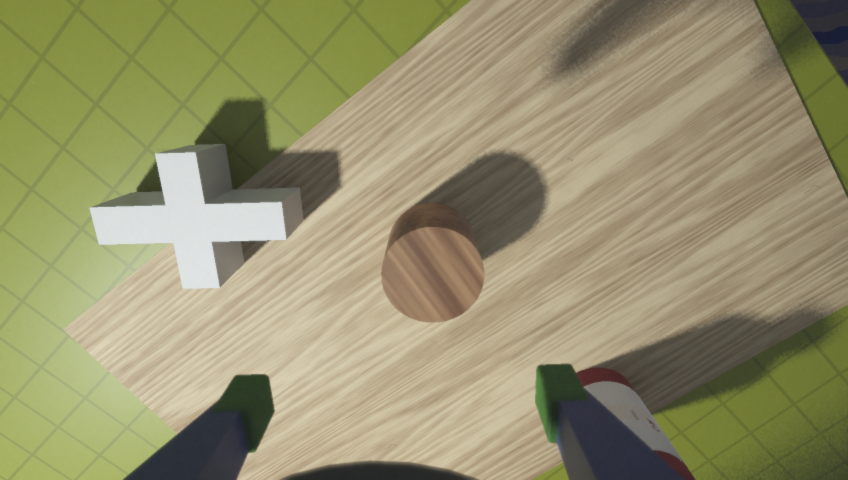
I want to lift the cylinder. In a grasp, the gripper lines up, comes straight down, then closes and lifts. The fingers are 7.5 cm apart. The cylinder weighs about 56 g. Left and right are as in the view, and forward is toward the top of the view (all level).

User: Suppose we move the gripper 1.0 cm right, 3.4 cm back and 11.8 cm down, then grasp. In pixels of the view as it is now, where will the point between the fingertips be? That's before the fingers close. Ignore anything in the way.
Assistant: (431, 309)

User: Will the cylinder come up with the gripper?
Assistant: No.
